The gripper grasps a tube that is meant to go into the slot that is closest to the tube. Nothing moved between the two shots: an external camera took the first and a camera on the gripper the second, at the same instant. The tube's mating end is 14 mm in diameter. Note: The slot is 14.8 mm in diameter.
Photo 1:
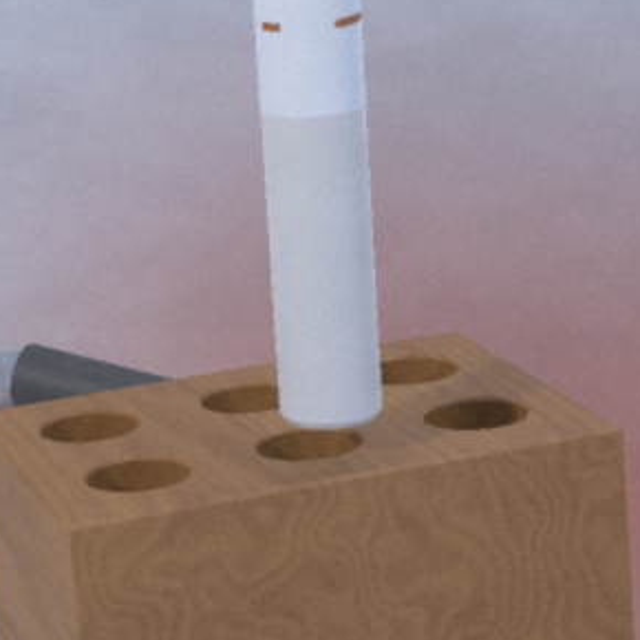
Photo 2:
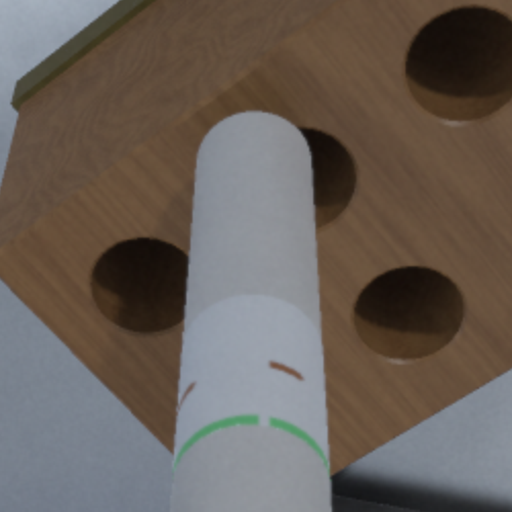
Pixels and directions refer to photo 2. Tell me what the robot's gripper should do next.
Move the tube 5.3 mm to the right and 6.7 mm further from the camera. Then slide it straight in.
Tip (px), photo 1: [331, 414]
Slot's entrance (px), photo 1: [308, 443]
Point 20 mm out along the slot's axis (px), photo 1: [297, 307]
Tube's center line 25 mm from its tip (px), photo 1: [320, 240]
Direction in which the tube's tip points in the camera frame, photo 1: [0.09, 0.96, 0.25]
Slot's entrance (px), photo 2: [298, 182]
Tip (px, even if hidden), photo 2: [253, 161]
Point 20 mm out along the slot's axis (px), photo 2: [305, 260]
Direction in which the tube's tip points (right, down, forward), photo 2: [0.06, -0.58, 0.81]
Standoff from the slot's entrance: 6.4 mm
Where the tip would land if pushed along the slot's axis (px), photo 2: [252, 138]
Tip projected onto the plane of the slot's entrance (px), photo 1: [334, 458]
